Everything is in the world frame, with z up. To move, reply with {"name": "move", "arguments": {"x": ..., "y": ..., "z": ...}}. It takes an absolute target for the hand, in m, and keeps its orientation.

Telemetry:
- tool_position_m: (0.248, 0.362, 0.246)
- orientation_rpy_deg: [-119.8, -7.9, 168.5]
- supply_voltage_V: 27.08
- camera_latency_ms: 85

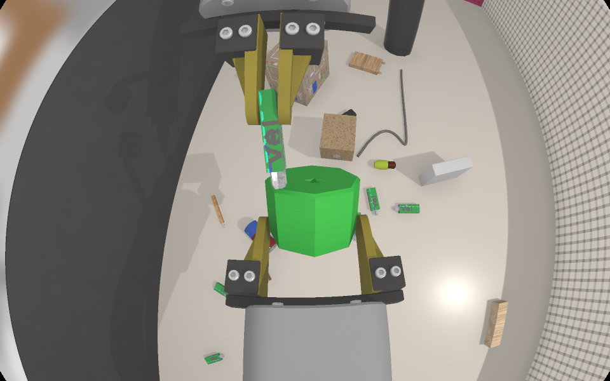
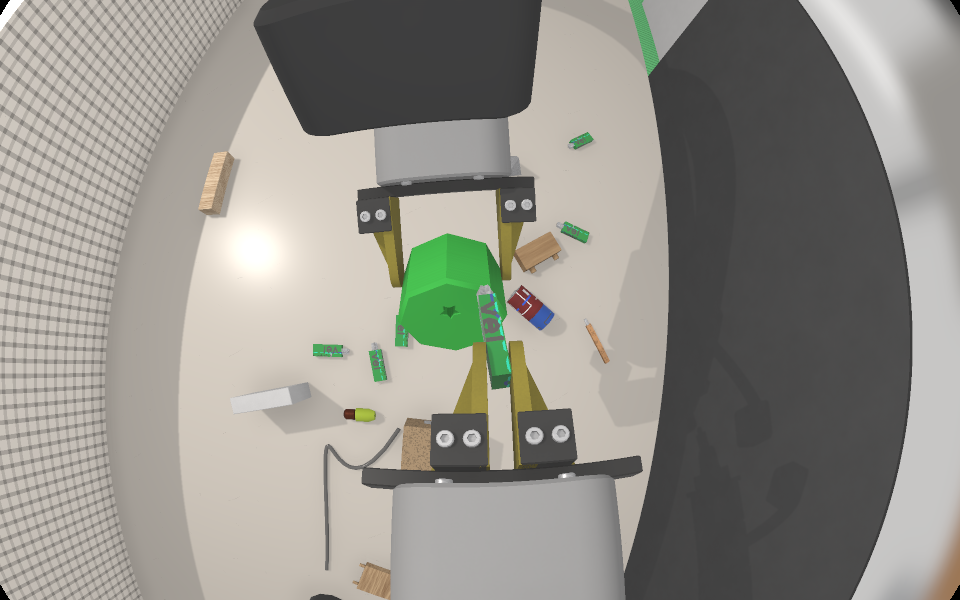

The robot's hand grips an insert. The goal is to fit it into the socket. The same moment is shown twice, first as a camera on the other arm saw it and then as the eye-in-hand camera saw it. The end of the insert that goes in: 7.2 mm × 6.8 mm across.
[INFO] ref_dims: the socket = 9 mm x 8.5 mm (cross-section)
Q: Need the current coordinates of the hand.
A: (0.248, 0.362, 0.246)
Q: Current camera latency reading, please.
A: 85 ms
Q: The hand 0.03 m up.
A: {"name": "move", "arguments": {"x": 0.248, "y": 0.362, "z": 0.276}}
